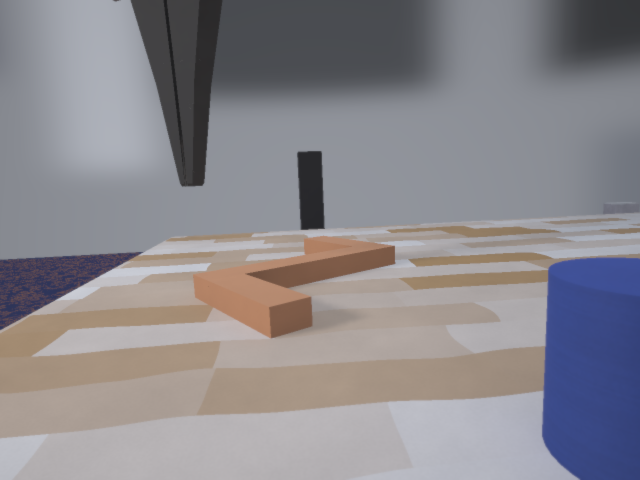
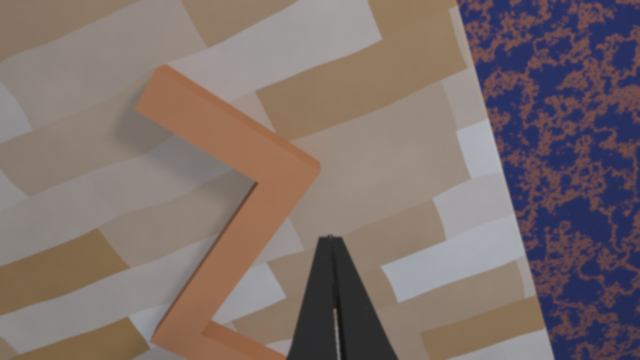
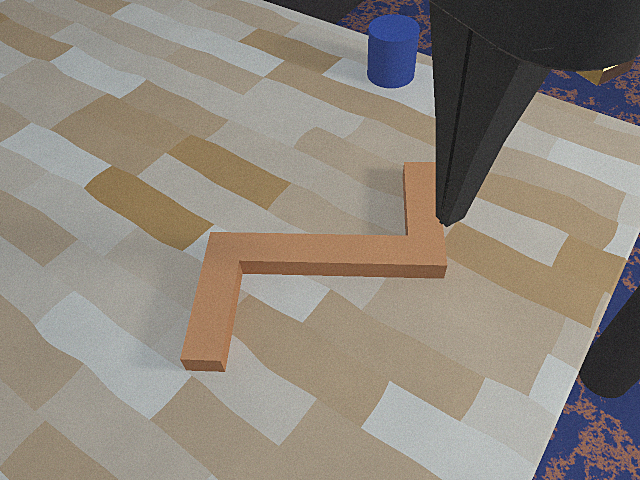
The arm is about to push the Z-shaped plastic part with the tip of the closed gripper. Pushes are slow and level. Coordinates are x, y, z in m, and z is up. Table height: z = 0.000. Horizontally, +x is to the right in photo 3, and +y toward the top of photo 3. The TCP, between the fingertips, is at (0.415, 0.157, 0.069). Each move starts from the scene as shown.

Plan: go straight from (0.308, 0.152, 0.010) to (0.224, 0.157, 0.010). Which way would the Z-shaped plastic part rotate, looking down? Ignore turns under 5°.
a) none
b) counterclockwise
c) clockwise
c

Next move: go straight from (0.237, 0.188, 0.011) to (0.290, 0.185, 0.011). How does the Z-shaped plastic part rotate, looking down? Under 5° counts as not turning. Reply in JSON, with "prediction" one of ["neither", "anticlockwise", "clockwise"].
{"prediction": "neither"}

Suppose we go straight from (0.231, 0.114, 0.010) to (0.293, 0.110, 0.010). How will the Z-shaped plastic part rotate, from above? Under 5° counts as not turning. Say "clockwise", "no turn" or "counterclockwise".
counterclockwise

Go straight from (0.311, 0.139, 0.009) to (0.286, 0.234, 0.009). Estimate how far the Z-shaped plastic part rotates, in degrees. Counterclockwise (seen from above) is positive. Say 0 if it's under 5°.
-32

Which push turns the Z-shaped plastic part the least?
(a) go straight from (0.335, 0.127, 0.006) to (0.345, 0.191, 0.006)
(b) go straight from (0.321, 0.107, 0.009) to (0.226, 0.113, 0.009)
(a)

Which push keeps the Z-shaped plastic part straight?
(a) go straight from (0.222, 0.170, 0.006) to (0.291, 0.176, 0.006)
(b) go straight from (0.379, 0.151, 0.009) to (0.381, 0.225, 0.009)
(a)

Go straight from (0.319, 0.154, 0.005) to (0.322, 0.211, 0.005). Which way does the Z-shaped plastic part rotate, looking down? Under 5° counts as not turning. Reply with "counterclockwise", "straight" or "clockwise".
clockwise

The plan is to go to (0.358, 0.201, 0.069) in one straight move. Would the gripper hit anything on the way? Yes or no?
No

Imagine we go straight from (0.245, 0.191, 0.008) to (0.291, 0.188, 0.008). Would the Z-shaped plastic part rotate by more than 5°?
No.

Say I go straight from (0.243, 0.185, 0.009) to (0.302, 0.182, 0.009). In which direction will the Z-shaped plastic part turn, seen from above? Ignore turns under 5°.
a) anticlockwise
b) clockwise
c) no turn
c
